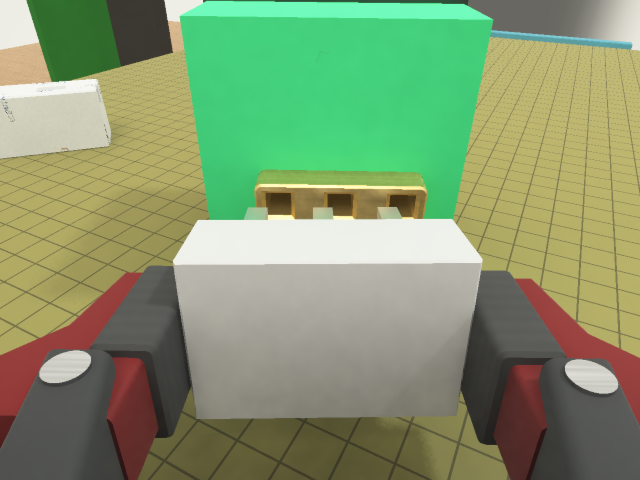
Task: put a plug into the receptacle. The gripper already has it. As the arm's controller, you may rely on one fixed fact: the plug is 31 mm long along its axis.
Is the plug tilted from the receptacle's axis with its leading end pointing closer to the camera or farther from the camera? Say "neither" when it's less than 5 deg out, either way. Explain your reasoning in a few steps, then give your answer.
Leading end at (322, 245)
30 mm back along its center line: (327, 341)
If it were straight, that would be at (318, 368)
The difference has a component of 25.1 px closer to the camera
At about 5.1 px/mm, that's 25.1 / 5.1 = 4.9 mm
Its back end leans asin(4.9 / 30) = 9° that way, so its leading end points farther from the camera
Final answer: Farther

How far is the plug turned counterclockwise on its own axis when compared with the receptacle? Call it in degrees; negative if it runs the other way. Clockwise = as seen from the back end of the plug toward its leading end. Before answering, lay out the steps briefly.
Across its leading end, its midline runs from (250, 245) to (393, 245)
Matched to the receptacle, that would run from (250, 245) to (393, 245)
So it's rolled about 0°
Final answer: 0

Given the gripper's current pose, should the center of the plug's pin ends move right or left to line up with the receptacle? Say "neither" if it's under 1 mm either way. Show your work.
Leading end at (322, 245), receptacle at (339, 233)
Gap along the axis ≈ 4.6 mm
Pushed straight in, it lands at (322, 232)
Its miss has a component of 16.4 px left
Scale that way ≈ 4.98 px/mm
Offset = 16.4 / 4.98 = 3.3 mm
Final answer: Right
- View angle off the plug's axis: 25 deg
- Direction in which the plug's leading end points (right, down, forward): [-0.02, -0.41, 0.91]
